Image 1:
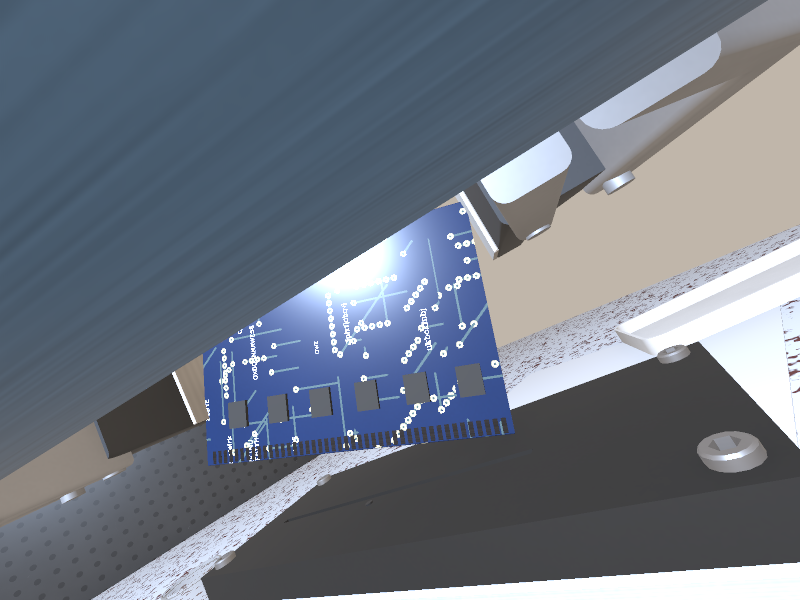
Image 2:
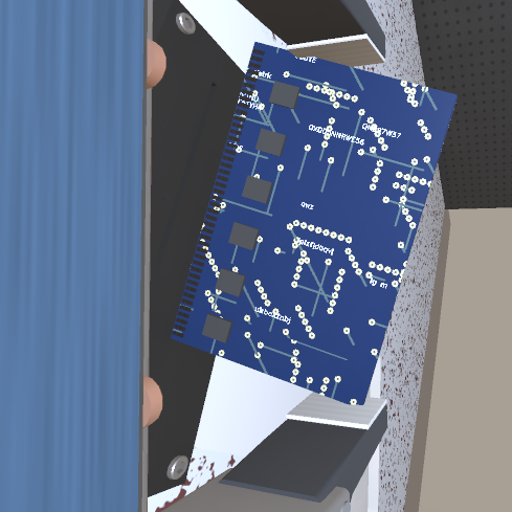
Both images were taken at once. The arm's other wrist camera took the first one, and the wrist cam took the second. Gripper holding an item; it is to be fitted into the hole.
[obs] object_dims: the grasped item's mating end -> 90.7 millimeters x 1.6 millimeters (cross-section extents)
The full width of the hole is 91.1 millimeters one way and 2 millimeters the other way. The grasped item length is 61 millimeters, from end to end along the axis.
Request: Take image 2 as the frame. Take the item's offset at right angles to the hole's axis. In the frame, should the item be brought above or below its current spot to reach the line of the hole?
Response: Below
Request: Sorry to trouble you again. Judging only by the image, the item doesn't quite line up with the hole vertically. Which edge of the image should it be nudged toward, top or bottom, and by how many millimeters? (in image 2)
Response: Bottom, 3 mm
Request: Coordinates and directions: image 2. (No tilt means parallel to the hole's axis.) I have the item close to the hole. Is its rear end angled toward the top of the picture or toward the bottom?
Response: Bottom
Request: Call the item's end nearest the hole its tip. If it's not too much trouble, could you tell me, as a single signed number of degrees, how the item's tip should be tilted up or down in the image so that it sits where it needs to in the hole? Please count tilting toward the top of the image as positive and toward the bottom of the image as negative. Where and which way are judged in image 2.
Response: -19°
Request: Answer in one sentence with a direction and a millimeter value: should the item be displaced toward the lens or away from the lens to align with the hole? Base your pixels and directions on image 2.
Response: It should be displaced 1 mm away from the lens.
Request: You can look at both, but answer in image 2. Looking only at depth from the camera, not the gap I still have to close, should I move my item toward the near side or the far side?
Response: Toward the far side.
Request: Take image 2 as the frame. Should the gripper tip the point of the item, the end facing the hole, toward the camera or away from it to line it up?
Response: Away from it
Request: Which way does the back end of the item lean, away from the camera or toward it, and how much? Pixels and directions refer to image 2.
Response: Away from the camera, 4 degrees.
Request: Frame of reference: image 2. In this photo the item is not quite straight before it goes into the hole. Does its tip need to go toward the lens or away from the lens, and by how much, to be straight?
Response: Away from the lens, 4°
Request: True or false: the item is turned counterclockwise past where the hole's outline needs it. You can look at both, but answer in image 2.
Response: True
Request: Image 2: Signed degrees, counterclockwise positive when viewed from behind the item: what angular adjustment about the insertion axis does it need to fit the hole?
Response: -20
